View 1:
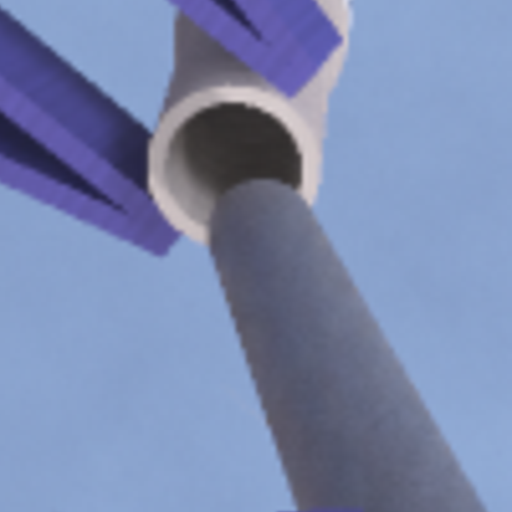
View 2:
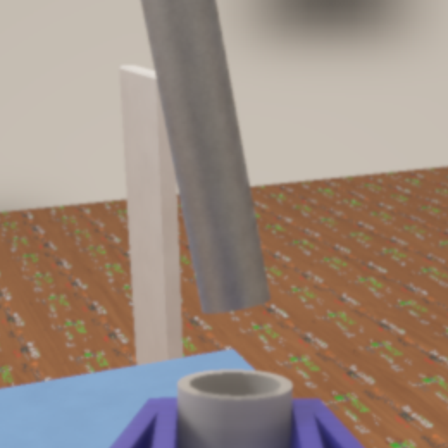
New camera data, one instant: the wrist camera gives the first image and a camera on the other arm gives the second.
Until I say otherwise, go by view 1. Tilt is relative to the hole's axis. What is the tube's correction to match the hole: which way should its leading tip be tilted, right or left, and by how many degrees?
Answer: Right, 6.3 degrees
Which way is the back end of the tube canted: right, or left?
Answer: It's canted right.
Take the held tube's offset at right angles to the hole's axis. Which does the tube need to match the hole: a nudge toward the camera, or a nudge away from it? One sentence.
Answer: It needs a nudge toward the camera.
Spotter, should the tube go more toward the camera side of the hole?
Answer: Yes
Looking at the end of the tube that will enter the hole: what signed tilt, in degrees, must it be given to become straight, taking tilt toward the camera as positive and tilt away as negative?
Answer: 9.8°
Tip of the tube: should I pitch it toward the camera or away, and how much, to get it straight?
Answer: Toward, 9.8°
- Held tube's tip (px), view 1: (261, 233)
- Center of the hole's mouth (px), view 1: (233, 169)
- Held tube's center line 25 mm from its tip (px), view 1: (287, 290)
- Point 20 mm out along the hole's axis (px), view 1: (219, 238)
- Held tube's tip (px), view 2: (236, 304)
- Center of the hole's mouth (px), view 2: (235, 383)
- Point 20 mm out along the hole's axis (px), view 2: (237, 247)
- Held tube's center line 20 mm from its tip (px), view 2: (210, 170)
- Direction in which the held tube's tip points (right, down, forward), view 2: [0.19, 0.96, 0.19]
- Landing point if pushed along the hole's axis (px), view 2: (235, 376)
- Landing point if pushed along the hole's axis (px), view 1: (267, 196)
